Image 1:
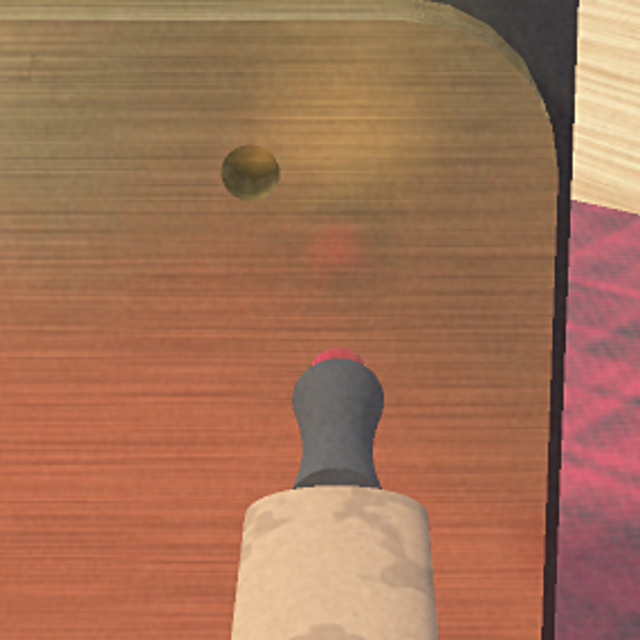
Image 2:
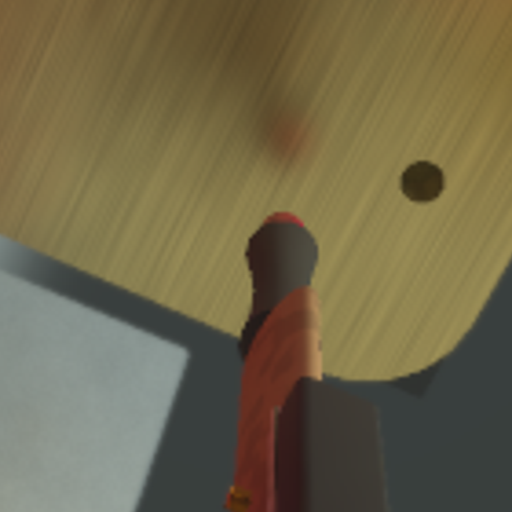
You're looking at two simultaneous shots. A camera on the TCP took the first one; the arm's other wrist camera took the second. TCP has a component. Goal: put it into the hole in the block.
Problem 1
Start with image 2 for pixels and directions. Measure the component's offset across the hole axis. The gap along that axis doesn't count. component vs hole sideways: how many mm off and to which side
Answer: 13 mm, left
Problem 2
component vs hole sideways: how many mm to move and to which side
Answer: 13 mm, right
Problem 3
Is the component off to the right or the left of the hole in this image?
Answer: The left
